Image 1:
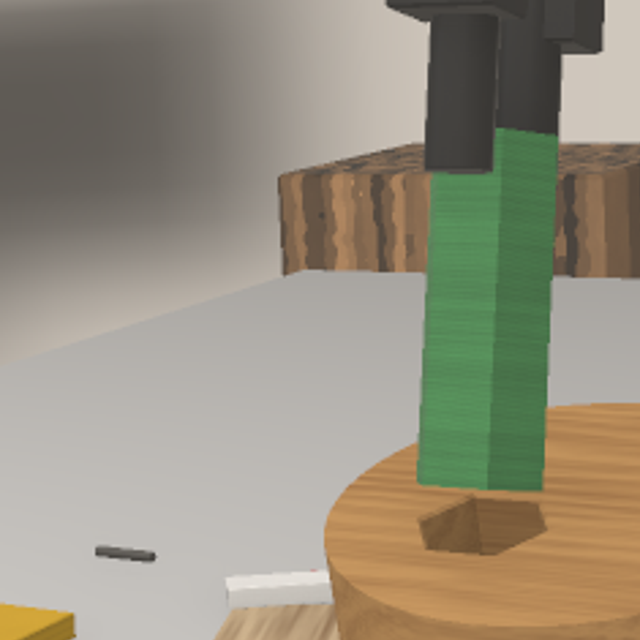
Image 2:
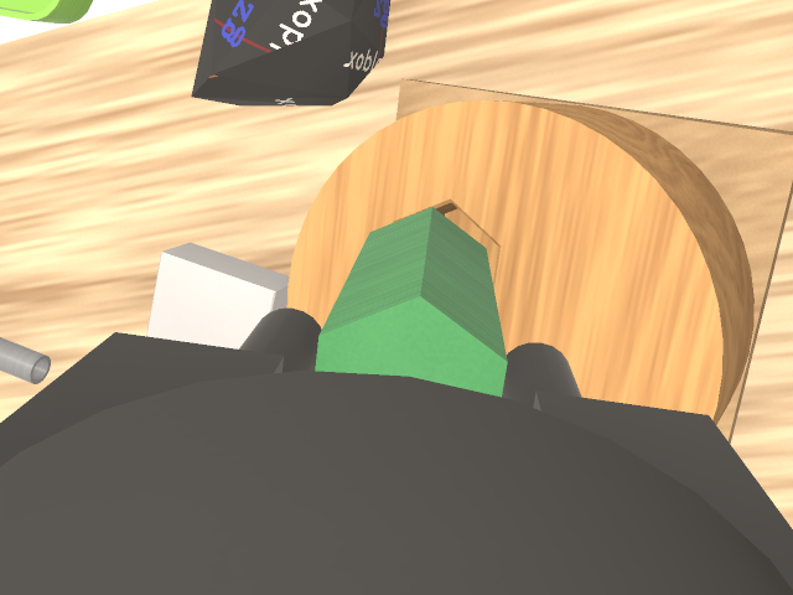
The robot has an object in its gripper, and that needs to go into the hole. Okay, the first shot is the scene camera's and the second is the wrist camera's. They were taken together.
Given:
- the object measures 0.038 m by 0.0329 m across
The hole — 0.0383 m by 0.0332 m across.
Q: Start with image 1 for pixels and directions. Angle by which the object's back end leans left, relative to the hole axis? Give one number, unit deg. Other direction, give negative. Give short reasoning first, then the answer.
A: Tip at (478, 487)
50 mm back along its center line: (487, 306)
If it were straight, that would be at (455, 319)
The difference has a component of 34.1 px right
At about 3.66 px/mm, that's 34.1 / 3.66 = 9.3 mm
Its back end leans asin(9.3 / 50) = 11° that way, so its tip points left
Answer: -11

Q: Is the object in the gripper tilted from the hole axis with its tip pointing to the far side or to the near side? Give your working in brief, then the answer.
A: If it were straight, the object would be seen about 65° from end-on
It's seen about 88° from end-on
Its back end leans 88 - 65 = 23° to the far side, so its tip points to the near side
Answer: Near side
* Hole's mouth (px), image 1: (483, 523)
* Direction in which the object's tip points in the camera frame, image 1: [-0.05, 0.99, -0.10]
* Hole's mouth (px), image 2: (440, 267)
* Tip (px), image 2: (423, 273)
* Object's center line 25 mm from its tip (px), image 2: (420, 295)
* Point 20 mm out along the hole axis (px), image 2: (408, 277)
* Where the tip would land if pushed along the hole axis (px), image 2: (440, 267)
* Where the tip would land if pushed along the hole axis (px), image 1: (483, 523)
